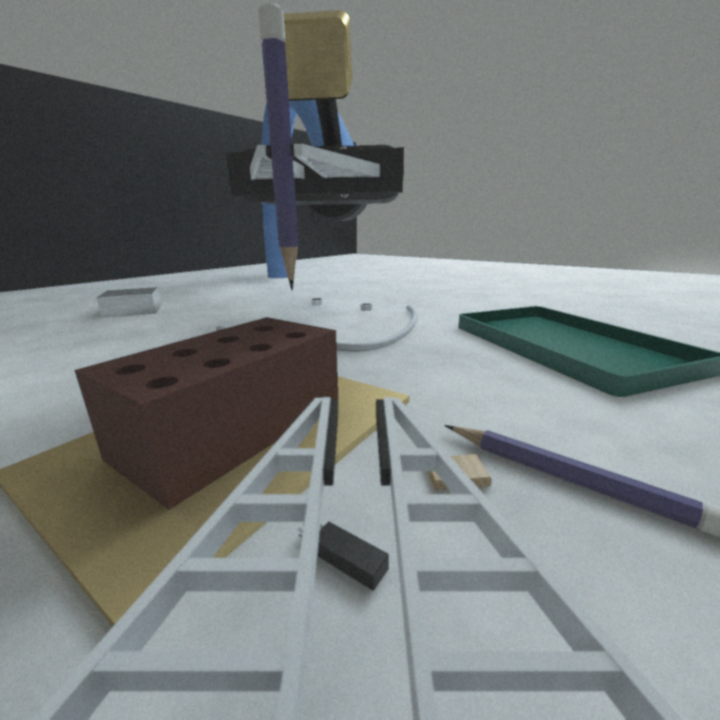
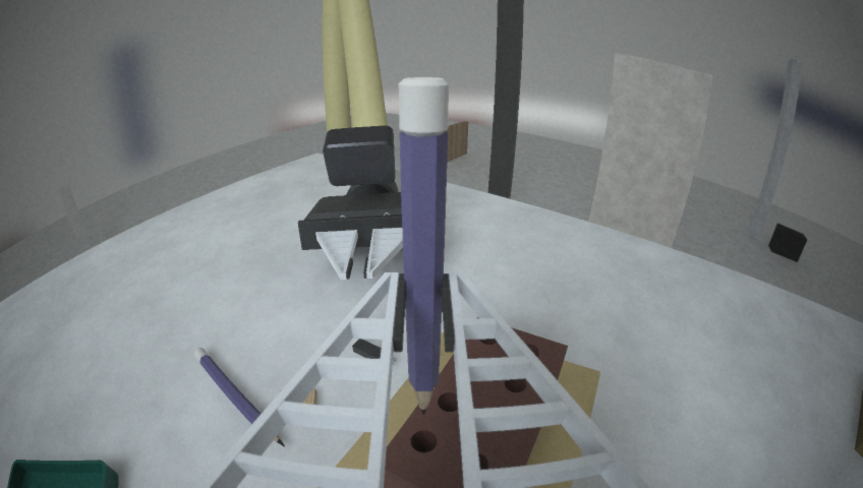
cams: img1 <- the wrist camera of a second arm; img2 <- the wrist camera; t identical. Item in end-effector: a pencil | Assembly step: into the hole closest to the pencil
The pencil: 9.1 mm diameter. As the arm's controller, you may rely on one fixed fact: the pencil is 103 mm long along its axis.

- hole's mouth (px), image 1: [295, 335]
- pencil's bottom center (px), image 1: [292, 290]
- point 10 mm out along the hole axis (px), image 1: [293, 315]
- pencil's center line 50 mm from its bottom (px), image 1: [282, 170]
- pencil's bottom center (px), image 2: [423, 413]
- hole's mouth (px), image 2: [423, 441]
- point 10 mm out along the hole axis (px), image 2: [423, 429]
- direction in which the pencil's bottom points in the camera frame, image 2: [0.00, 0.87, 0.50]
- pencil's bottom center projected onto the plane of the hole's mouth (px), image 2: [423, 440]
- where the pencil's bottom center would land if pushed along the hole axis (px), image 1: [295, 335]
